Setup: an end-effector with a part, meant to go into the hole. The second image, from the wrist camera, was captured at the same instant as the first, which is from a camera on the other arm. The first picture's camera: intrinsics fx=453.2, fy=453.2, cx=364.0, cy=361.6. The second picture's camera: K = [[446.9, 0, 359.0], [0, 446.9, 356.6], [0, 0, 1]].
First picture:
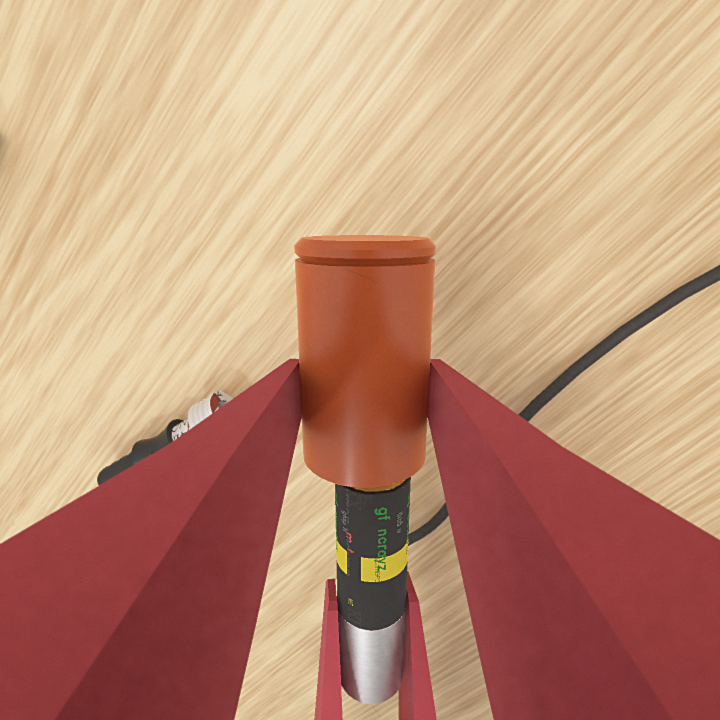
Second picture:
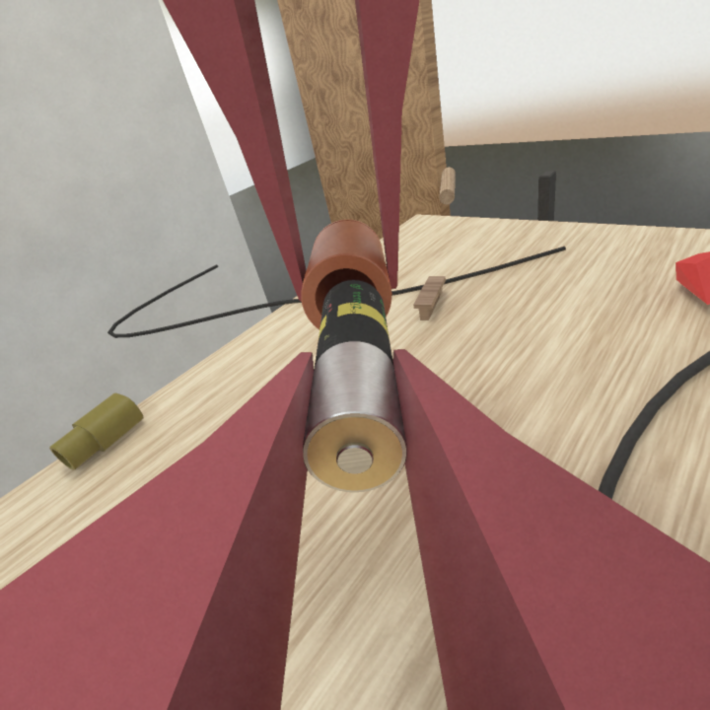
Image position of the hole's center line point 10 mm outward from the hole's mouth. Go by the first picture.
(364, 491)

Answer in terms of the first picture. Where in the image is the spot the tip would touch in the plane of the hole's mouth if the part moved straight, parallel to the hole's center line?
(372, 451)

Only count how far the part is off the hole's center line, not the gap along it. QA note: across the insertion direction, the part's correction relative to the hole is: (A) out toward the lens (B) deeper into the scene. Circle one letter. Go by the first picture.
A

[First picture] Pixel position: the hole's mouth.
(364, 454)

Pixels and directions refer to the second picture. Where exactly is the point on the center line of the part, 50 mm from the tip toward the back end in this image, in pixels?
(354, 405)

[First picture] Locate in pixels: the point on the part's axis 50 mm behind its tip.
(371, 631)

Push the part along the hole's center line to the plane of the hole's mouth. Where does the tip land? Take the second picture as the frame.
(353, 302)

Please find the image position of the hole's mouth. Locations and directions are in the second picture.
(346, 298)

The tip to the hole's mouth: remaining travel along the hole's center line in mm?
5.4 mm

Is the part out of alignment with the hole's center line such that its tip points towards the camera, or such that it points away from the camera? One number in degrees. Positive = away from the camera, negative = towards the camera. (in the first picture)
0

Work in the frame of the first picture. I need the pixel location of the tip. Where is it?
(372, 471)

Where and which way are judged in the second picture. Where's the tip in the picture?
(353, 308)
